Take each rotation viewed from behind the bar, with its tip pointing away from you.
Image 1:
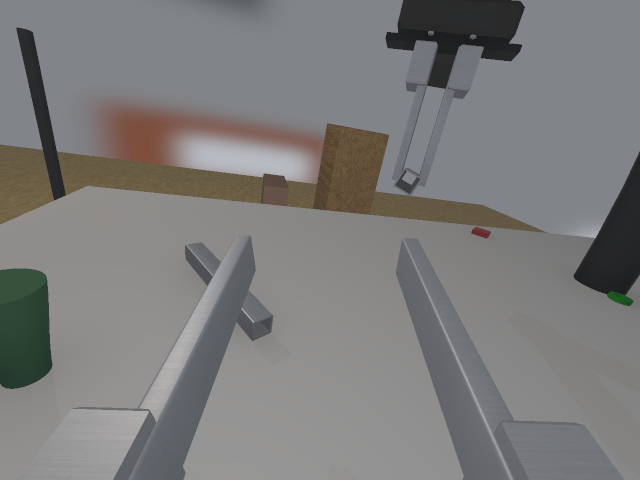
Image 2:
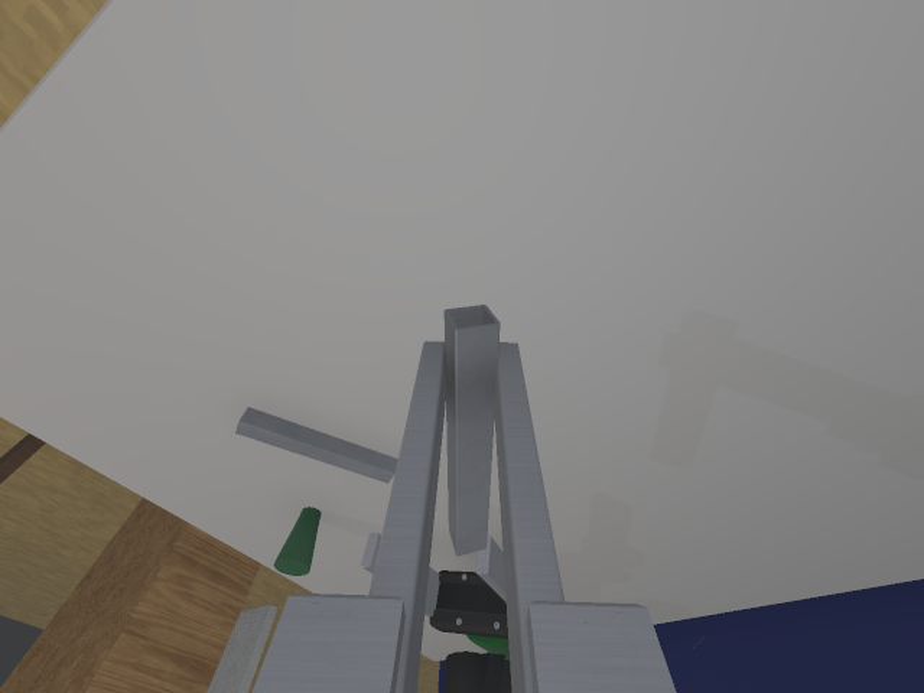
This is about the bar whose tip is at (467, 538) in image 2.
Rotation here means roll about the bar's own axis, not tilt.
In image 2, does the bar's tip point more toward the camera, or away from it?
Away
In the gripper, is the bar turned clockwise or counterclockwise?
Counterclockwise
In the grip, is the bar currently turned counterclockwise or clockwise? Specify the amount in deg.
Counterclockwise, 17.8°
